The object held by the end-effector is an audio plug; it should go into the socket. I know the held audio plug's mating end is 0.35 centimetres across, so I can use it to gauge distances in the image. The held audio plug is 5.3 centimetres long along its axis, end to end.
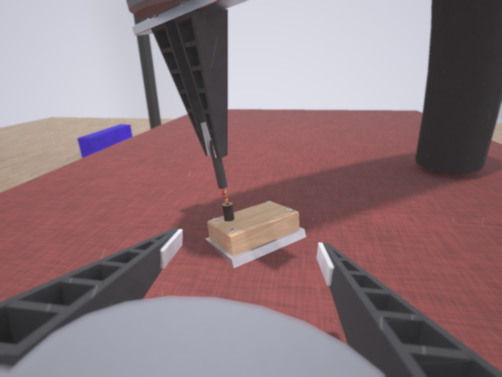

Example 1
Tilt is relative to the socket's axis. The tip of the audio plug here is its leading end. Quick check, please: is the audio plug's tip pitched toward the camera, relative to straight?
No
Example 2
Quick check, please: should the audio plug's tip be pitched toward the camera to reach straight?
Yes
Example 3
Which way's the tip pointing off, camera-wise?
Away from the camera.
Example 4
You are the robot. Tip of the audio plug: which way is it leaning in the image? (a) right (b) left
a
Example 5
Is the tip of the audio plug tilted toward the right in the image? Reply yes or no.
yes
